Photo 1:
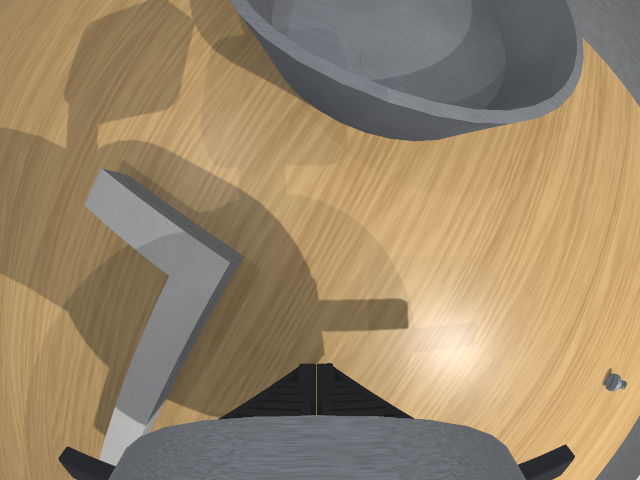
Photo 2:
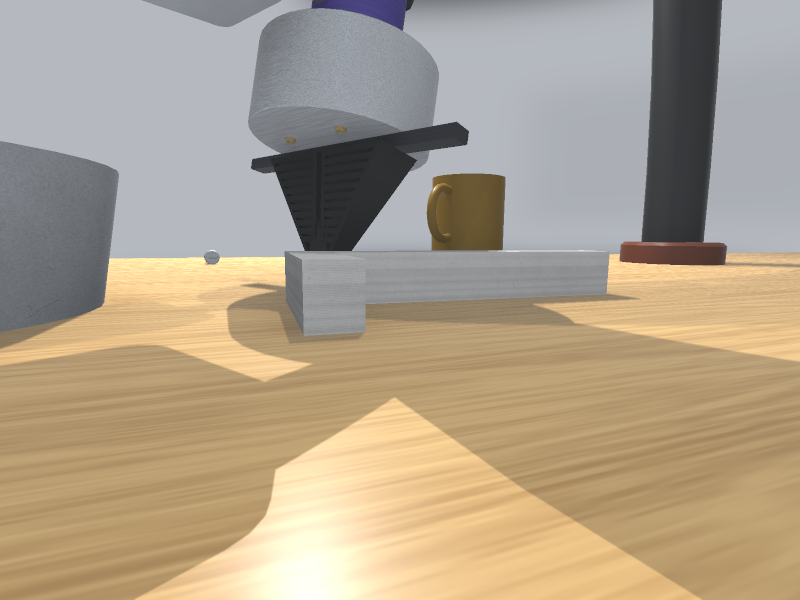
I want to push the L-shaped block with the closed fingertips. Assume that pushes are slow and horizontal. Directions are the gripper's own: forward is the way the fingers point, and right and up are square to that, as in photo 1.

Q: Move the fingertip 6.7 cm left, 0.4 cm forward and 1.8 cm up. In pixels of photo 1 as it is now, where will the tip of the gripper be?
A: [137, 315]

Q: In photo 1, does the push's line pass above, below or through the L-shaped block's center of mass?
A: Above it

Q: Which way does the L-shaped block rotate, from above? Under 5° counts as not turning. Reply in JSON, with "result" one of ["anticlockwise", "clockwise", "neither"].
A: {"result": "anticlockwise"}
